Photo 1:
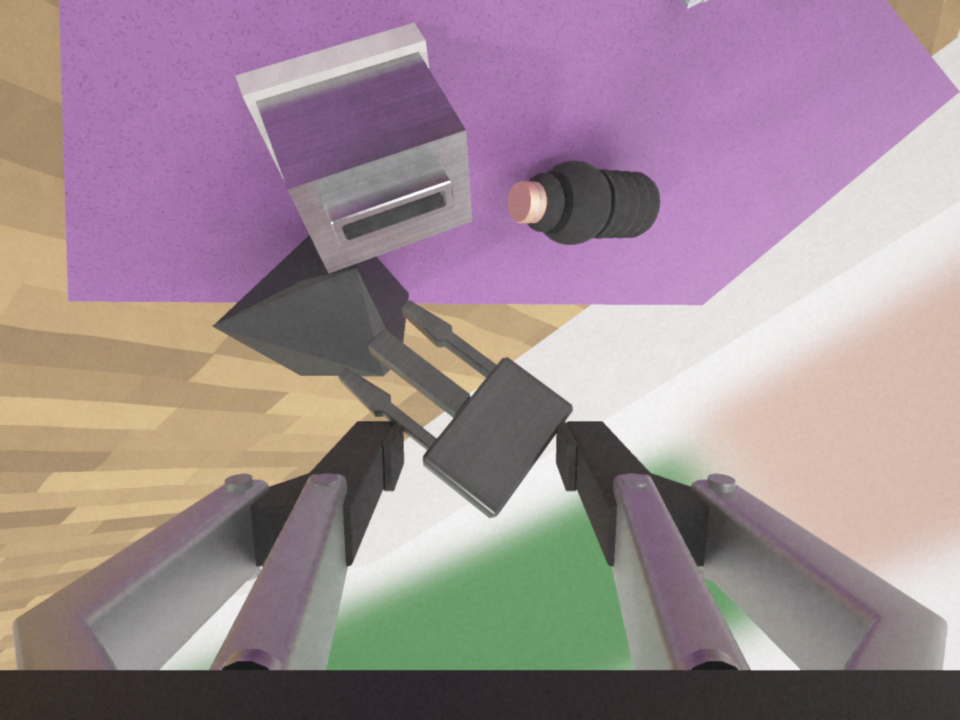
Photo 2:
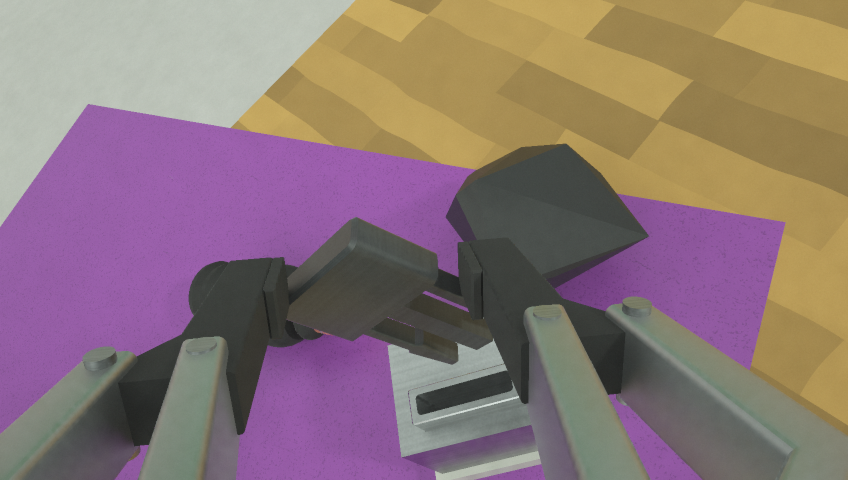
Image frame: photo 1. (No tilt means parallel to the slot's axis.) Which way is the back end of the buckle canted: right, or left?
It's canted right.
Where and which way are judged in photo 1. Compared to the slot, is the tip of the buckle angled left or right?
Left.
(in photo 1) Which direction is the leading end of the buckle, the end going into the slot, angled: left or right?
left
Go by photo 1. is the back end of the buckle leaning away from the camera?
yes
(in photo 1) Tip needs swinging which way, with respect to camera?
Away from the camera.
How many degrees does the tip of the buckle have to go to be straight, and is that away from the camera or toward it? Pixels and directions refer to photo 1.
12°, away from the camera
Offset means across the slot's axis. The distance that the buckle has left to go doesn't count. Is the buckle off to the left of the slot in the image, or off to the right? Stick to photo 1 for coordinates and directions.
It's off to the left.
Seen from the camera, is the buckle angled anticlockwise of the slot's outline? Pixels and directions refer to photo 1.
No
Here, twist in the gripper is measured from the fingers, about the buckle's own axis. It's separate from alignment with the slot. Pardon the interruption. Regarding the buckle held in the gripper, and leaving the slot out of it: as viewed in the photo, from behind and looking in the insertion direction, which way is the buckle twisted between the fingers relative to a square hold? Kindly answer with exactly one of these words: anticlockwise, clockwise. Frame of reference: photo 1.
clockwise
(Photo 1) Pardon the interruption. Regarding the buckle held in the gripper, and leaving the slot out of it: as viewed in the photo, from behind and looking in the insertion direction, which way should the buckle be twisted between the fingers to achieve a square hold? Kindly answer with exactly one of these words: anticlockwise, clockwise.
anticlockwise
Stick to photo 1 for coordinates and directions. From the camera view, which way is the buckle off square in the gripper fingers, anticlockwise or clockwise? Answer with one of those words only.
clockwise
